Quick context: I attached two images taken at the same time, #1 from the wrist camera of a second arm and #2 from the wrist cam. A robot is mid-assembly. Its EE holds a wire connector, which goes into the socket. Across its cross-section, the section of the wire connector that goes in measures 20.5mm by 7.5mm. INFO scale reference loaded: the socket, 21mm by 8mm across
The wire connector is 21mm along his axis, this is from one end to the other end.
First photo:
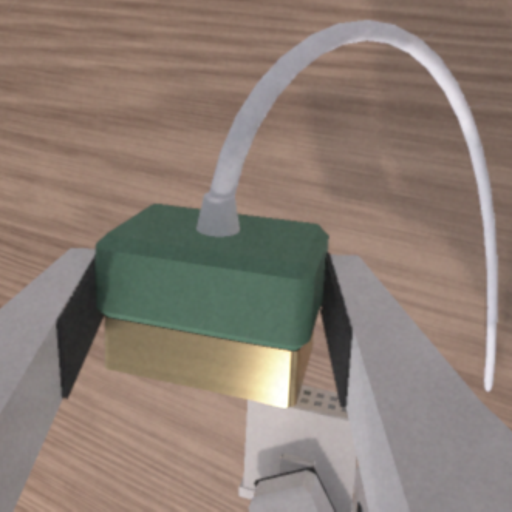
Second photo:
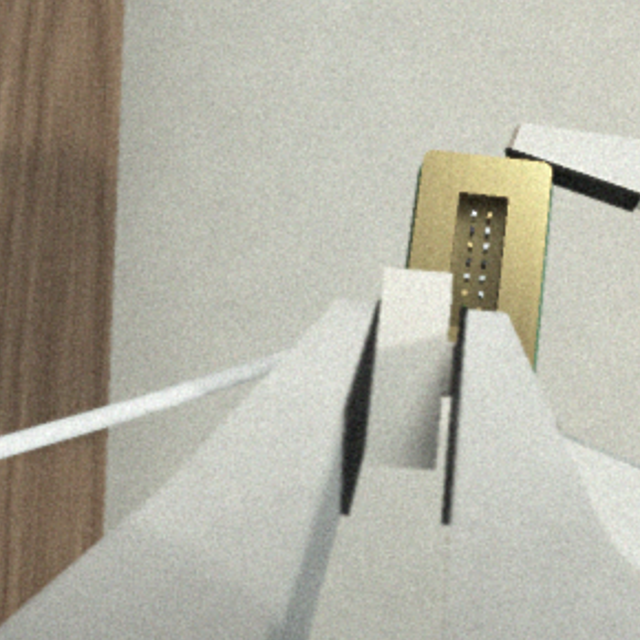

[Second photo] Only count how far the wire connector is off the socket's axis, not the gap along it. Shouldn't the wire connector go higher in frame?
Yes
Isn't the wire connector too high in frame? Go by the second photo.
No
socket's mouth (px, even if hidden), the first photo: [213, 355]
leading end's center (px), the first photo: [306, 396]
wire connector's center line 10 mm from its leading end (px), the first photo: [302, 444]
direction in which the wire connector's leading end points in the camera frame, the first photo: [0.04, -0.98, -0.18]
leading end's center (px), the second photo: [418, 364]
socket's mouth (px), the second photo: [476, 260]
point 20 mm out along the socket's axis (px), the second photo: [479, 242]
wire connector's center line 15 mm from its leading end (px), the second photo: [412, 365]
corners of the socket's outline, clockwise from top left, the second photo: [459, 191], [508, 197], [494, 331], [442, 325]
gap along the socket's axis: 9 mm
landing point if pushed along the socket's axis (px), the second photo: [421, 363]
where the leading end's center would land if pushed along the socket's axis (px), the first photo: [309, 353]
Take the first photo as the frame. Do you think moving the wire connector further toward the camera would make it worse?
No
